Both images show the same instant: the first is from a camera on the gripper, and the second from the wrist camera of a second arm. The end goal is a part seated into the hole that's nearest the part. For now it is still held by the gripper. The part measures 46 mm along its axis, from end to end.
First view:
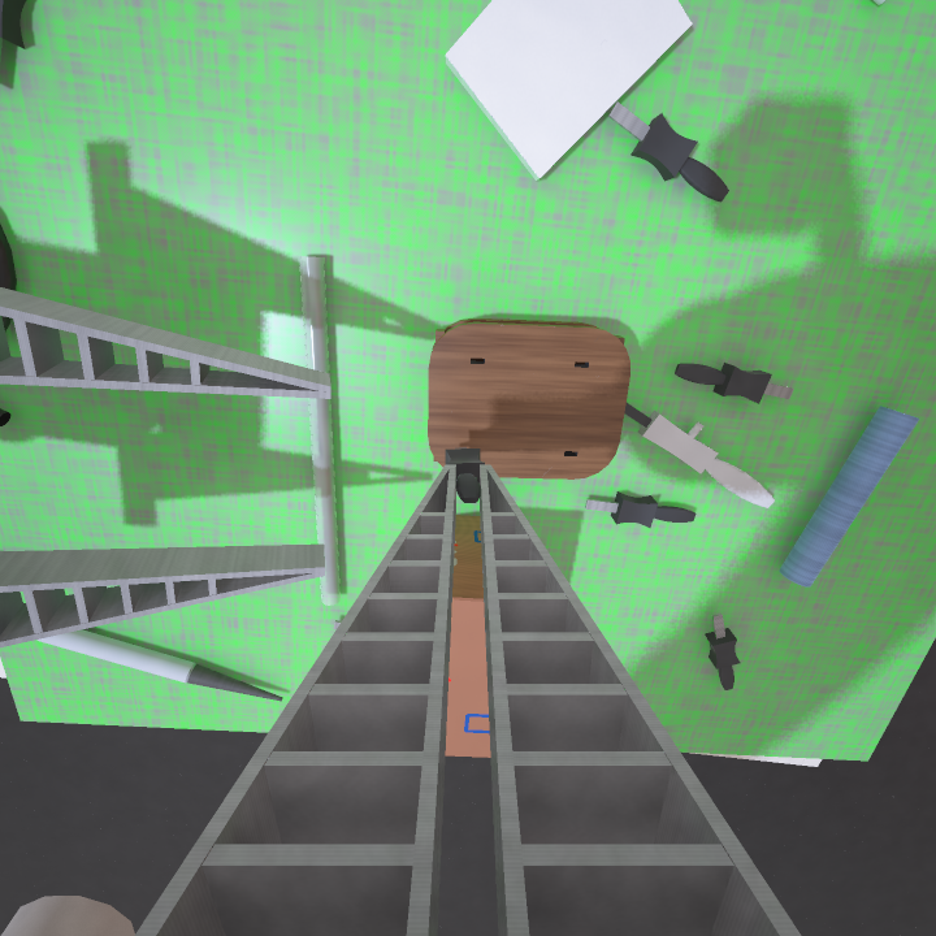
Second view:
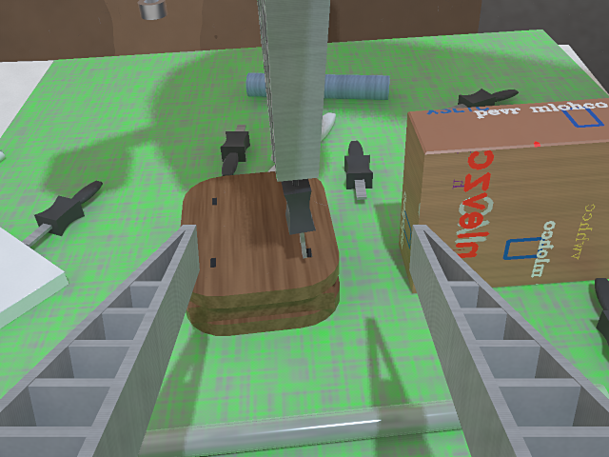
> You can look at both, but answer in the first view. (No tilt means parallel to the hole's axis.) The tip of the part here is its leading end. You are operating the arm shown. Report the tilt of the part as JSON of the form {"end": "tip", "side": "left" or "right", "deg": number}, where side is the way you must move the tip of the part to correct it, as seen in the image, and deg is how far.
{"end": "tip", "side": "right", "deg": 3}
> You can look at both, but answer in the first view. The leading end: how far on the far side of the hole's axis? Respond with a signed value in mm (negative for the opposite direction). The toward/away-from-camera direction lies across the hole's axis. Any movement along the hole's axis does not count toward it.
-2.3
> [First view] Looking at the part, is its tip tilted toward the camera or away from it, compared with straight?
away
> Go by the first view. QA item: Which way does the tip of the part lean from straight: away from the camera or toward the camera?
The tip leans 2° away from the camera.
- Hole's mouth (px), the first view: (473, 451)
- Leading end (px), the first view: (460, 449)
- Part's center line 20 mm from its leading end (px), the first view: (464, 467)
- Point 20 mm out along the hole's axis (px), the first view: (475, 472)
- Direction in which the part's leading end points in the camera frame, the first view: [-0.07, -0.33, 0.94]
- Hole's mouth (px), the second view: (308, 252)
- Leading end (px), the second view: (304, 254)
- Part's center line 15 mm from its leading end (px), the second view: (299, 216)
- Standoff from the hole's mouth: 3.6 mm
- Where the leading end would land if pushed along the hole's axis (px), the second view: (304, 262)
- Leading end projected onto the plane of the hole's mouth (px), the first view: (460, 445)
